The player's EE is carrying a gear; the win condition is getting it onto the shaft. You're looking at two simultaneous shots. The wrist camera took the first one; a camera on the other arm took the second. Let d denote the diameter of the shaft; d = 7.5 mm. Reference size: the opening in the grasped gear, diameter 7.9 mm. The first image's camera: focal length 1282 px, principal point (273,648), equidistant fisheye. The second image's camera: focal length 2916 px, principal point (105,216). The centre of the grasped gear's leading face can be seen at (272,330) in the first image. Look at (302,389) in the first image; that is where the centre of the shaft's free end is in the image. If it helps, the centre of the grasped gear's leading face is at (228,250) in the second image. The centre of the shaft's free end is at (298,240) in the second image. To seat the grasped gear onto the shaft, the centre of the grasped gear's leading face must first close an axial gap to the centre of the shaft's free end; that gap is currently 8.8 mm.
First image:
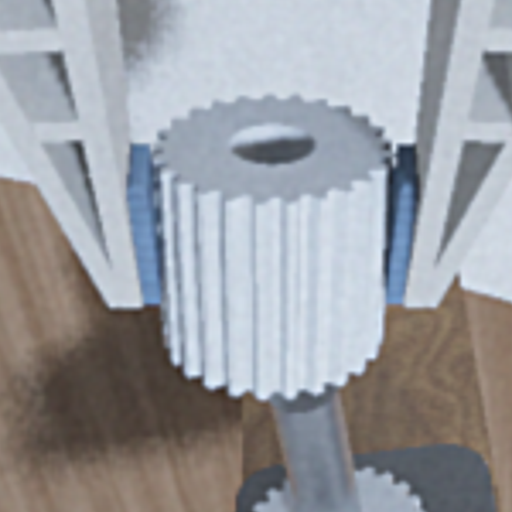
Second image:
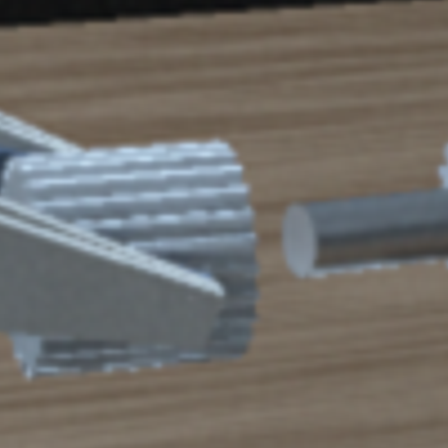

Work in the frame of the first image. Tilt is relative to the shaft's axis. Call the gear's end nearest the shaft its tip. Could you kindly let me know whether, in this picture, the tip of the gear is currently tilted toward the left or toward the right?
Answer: The tip is tilted toward the left.
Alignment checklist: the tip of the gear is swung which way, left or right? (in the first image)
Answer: left
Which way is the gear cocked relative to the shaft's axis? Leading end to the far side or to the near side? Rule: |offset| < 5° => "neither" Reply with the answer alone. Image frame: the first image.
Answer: neither
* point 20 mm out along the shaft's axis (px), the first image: (268,235)
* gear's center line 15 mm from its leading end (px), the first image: (272,202)
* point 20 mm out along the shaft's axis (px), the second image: (119,261)
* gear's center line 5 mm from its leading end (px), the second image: (179,254)
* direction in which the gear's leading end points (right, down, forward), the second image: [0.97, -0.08, 0.22]
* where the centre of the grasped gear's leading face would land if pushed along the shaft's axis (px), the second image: (306,241)
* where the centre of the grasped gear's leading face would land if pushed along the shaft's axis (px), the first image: (287,394)
